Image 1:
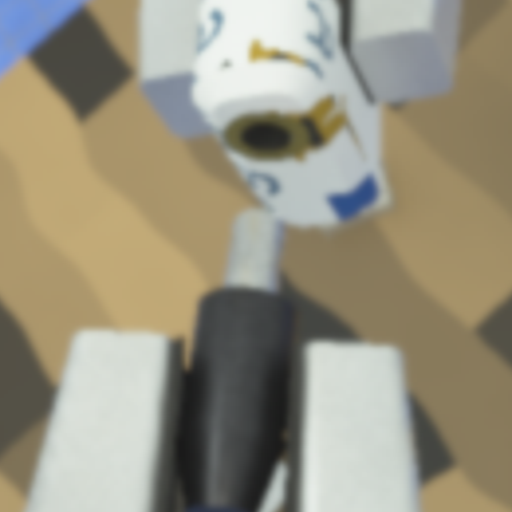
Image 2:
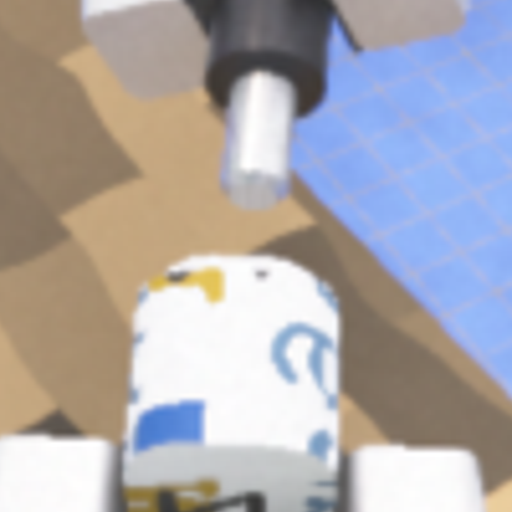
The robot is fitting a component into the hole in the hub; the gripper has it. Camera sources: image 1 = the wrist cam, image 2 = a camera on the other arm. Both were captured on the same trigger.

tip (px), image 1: (260, 218)
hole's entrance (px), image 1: (266, 137)
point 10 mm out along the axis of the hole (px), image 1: (261, 214)
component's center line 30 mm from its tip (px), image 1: (223, 493)
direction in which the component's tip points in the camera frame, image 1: [0.10, -0.81, 0.57]
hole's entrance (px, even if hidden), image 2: (248, 312)
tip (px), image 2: (253, 197)
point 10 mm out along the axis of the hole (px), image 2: (253, 203)
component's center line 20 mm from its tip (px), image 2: (274, 2)
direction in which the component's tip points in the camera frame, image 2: [-0.08, 0.82, -0.56]
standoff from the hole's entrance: 10.5 mm
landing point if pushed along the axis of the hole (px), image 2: (248, 311)
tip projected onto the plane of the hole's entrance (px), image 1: (266, 136)
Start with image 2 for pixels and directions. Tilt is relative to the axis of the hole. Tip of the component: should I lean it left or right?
Right.
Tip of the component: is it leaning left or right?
Left.
